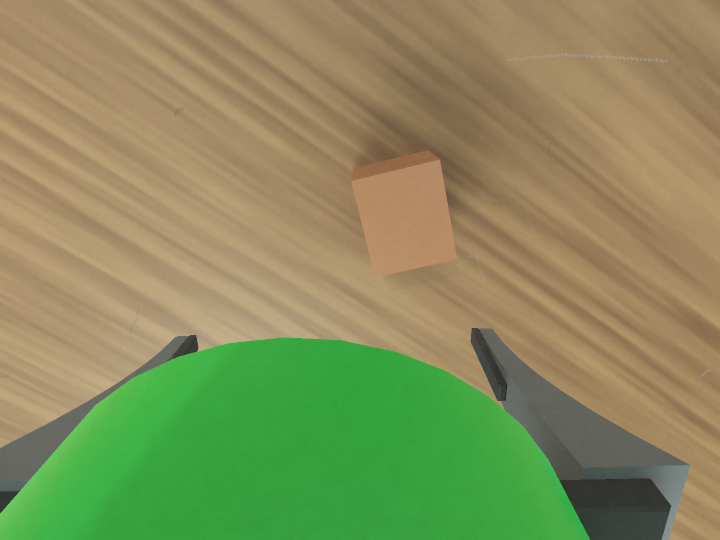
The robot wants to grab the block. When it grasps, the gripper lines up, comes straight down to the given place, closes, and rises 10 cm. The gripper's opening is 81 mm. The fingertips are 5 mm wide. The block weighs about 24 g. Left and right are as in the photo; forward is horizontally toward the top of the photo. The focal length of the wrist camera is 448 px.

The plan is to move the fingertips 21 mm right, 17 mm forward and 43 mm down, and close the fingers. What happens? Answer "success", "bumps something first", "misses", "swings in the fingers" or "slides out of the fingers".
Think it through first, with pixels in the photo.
Open fingertips: (287, 244) and (504, 239)
Their height above the table: 9 mm
Way in: clear.
The fingers overlap it by 19 mm from their tips.
Width at the pads: 28 mm
Once gripped, the pads press on it head-on.
Weight: about 24 g
Center of mass: (402, 211), 14 mm horizontally from the middle of where it's gripped
The pads can hold that.
Answer: success

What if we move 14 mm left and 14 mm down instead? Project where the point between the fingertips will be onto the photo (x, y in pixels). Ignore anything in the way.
(292, 317)

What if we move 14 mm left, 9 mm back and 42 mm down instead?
(305, 305)

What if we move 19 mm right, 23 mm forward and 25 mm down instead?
(395, 238)

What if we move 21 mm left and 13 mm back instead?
(266, 374)

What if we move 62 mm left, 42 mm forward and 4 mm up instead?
(87, 199)

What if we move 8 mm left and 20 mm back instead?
(308, 395)

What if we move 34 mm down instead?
(339, 291)
